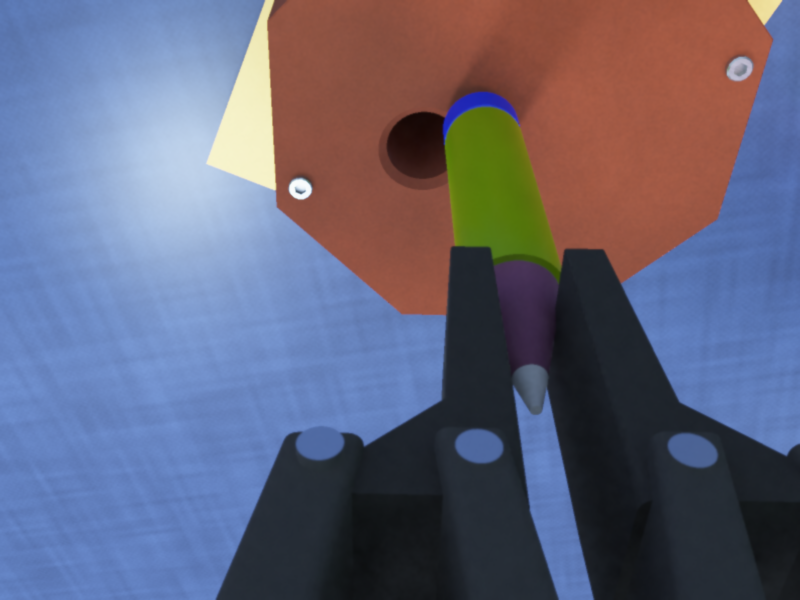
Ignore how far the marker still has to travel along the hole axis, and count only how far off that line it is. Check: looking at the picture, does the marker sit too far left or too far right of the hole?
Too far right

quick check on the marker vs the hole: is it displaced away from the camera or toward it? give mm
toward the camera, 5 mm

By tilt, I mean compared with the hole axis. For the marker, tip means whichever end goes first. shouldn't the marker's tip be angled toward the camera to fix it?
yes
